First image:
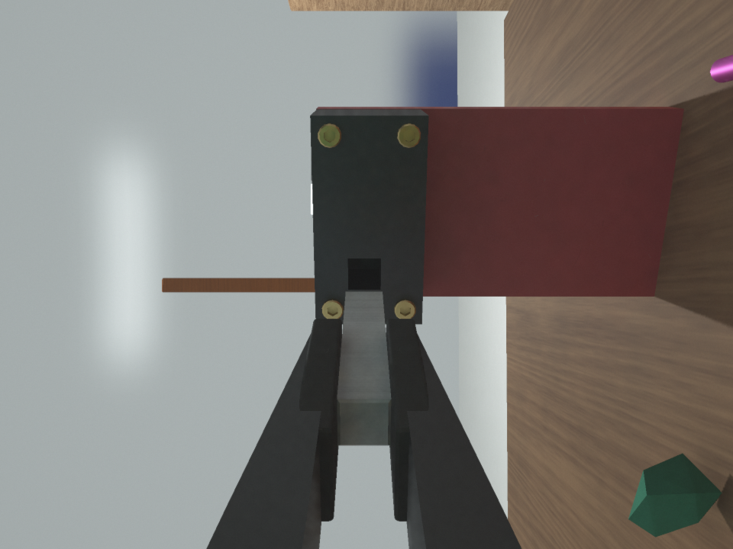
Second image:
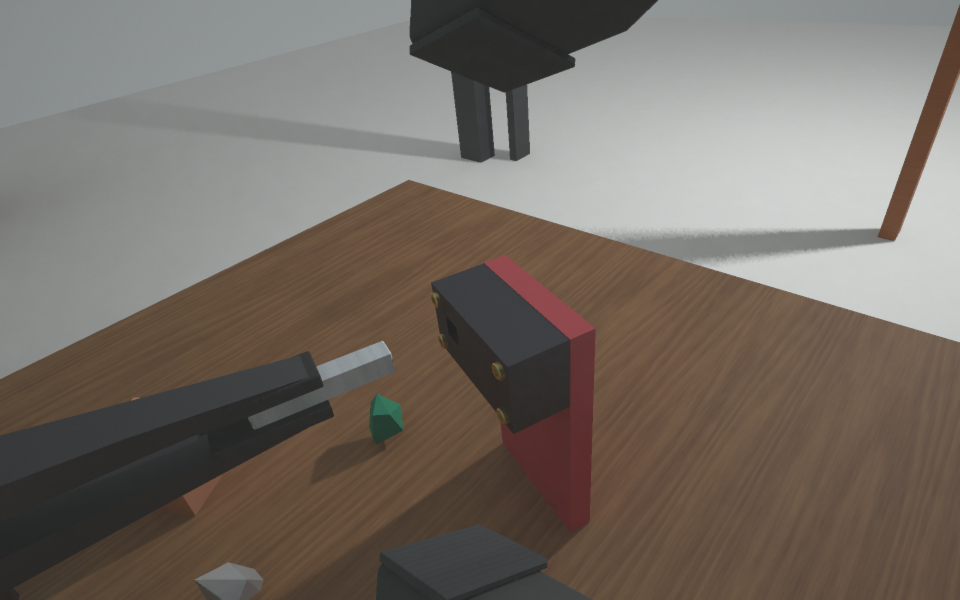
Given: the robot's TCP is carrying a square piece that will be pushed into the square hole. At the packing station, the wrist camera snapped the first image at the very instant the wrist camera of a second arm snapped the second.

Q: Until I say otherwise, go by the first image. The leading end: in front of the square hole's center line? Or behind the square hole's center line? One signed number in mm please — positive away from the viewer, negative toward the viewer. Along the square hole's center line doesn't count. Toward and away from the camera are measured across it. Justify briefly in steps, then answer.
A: The first image: leading end at (364, 307), square hole at (364, 274)
The second image: leading end at (389, 356), square hole at (452, 331)
Let g be the gap along the axis, d the offset away from the first image's camera, and s the offset to the right in the first image
s ≈ -0.1 mm
In the first image it looks 8.9 mm out along the axis: 0.32 g + 0.95 d = 8.9
In the second image it looks 27.0 mm out along the axis: 0.96 g + 0.21 d + 0.18 s = 27.0
Solving: g = 28.2 mm, d = -0.1 mm
Final answer: -0.1
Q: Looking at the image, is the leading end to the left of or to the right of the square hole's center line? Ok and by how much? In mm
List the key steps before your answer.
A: Leading end at (364, 307), square hole at (364, 274)
Gap along the axis ≈ 28.1 mm
Pushed straight in, it lands at (364, 274)
Its miss has a component of 0.4 px to the left
Scale that way ≈ 3.26 px/mm
Offset = 0.4 / 3.26 = 0.1 mm
Final answer: Left, 0.1 mm
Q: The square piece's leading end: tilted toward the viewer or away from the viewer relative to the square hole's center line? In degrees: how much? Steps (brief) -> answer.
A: If it were straight, the square piece would be seen about 22° from end-on
It's seen about 22° from end-on
Its rear end leans 22 - 22 = 0°
Final answer: 0°
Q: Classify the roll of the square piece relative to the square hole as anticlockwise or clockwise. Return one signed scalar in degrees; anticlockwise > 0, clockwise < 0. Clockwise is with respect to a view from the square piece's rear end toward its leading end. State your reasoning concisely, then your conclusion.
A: Across its leading end, its midline runs from (347, 307) to (380, 307)
Matched to the square hole, that would run from (347, 307) to (380, 307)
So it's rolled about 0°
Final answer: 0
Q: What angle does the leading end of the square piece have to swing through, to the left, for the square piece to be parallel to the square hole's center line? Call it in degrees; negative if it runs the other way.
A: 0
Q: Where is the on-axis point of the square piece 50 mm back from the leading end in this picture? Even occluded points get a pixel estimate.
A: (364, 406)
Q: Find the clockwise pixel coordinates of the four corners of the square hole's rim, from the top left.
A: (347, 258), (381, 258), (380, 289), (348, 289)
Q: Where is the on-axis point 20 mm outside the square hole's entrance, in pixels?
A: (364, 297)
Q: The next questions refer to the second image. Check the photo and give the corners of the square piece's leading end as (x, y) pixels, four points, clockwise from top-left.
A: (383, 342), (391, 353), (395, 369), (387, 358)
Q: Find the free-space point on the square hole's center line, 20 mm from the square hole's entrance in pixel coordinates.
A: (408, 348)
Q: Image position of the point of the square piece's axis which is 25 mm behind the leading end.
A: (329, 380)
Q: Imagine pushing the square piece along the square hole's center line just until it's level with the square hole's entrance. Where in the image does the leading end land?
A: (452, 330)
